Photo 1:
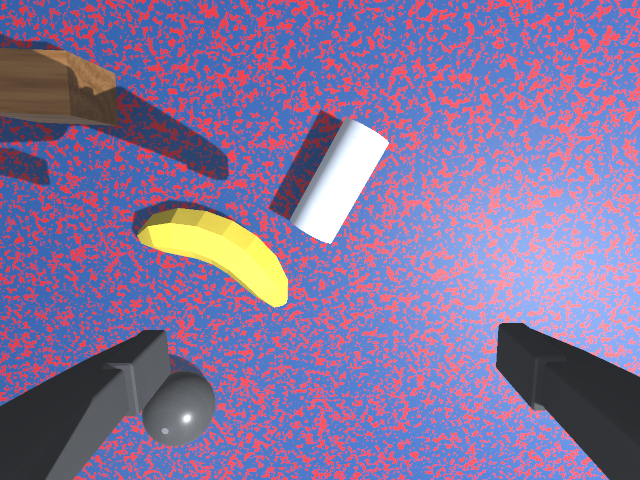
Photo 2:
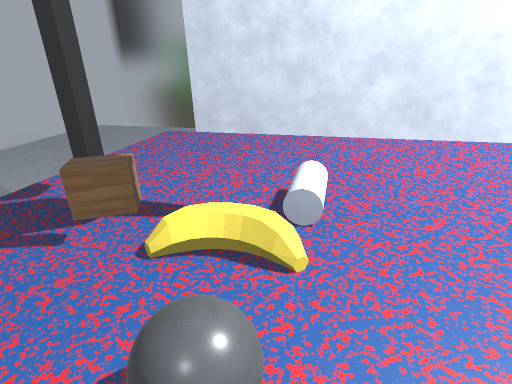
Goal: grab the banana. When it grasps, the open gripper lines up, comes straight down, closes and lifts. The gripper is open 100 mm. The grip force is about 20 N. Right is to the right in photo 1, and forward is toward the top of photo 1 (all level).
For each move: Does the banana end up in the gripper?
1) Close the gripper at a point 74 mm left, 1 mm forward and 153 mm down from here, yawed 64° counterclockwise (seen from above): Yes
